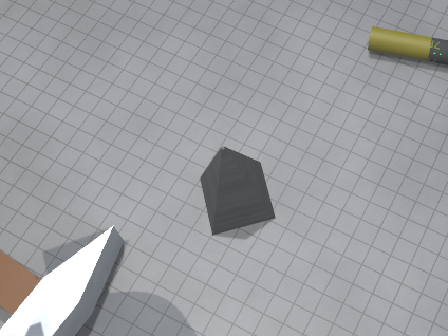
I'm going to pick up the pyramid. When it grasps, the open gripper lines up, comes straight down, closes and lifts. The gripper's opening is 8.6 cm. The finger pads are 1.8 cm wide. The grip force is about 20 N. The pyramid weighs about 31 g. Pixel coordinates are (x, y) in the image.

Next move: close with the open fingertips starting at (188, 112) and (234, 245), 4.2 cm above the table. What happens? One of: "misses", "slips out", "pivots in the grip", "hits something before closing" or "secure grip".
secure grip
